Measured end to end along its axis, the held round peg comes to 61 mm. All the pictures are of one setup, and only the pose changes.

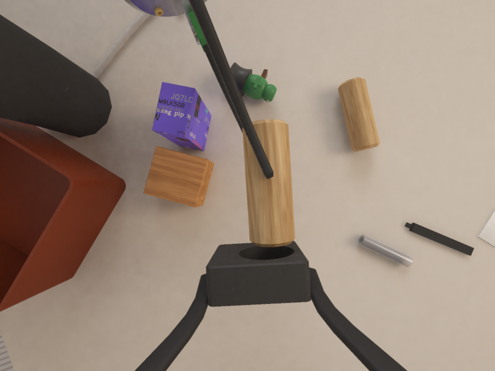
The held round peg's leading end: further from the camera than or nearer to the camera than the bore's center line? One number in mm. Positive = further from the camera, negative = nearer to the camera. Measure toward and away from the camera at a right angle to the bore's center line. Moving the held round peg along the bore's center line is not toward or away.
-1.5

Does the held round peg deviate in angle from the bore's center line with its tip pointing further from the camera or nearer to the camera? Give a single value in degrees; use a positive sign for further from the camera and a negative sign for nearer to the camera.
0.9
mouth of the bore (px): (266, 251)

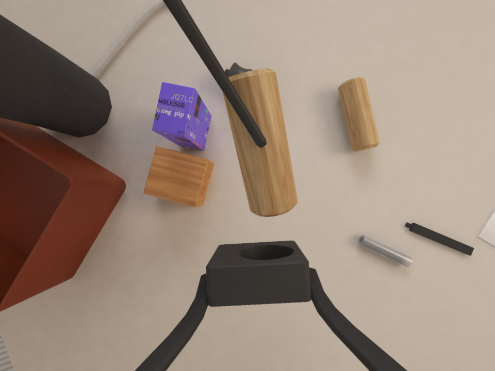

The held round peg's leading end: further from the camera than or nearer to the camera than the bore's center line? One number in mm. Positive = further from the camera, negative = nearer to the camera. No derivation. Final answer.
-9.9

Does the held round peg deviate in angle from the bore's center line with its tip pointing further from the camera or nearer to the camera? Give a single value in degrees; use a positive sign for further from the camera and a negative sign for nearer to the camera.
17.0
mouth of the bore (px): (266, 251)

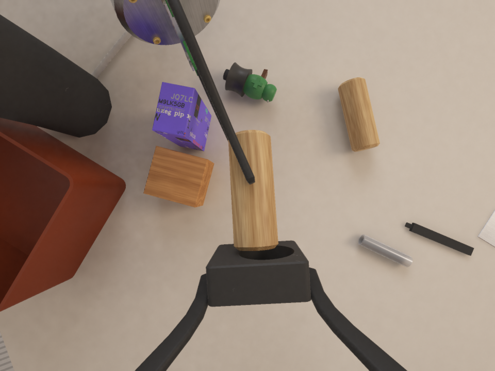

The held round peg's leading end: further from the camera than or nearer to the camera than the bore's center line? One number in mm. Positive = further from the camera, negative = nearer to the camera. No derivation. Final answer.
0.1

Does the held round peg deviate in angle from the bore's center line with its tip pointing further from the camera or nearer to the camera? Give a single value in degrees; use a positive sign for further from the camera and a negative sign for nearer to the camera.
-7.4
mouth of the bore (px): (266, 251)

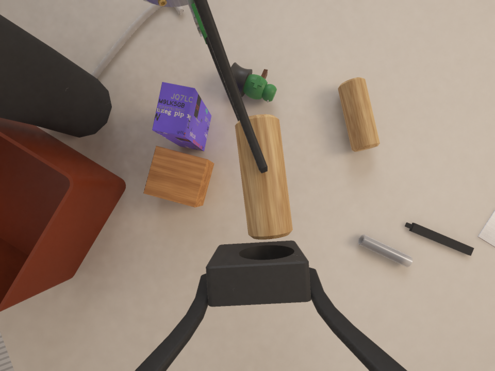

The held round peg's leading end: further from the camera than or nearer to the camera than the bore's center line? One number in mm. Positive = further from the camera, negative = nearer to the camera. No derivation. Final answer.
0.4

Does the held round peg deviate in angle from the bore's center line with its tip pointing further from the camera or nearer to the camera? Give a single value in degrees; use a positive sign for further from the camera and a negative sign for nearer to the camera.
-0.7
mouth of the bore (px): (266, 251)

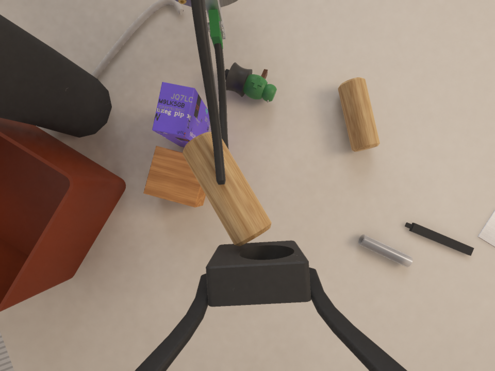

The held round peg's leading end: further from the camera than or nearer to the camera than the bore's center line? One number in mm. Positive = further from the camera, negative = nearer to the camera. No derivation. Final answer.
4.0

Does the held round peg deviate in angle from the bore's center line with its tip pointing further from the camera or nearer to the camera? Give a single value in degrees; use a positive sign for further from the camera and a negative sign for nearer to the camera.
-6.5
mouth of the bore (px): (266, 251)

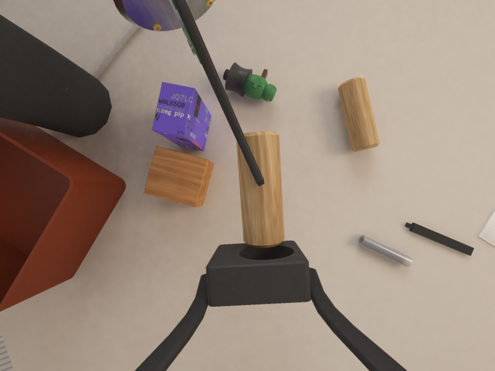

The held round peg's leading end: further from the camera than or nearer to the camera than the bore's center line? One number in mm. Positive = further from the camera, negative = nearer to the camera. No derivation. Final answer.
12.0

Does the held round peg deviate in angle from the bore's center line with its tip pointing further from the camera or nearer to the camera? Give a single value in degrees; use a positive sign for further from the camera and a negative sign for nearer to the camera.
5.4
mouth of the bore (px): (266, 251)

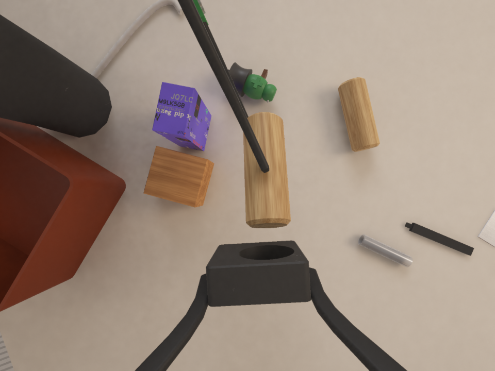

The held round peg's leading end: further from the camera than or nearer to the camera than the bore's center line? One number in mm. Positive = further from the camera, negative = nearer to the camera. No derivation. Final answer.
-1.0

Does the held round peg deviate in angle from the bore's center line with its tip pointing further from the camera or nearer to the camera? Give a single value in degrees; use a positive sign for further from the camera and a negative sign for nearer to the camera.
-17.2
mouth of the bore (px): (266, 251)

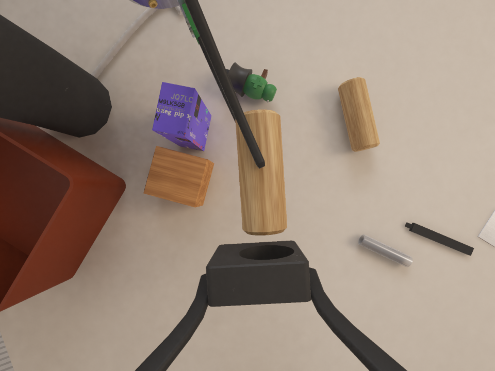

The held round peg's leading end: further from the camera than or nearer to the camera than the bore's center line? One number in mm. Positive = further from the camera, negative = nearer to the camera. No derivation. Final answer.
0.0

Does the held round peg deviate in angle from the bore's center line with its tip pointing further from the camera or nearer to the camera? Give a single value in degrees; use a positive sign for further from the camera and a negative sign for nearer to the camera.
0.0
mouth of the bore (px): (266, 251)
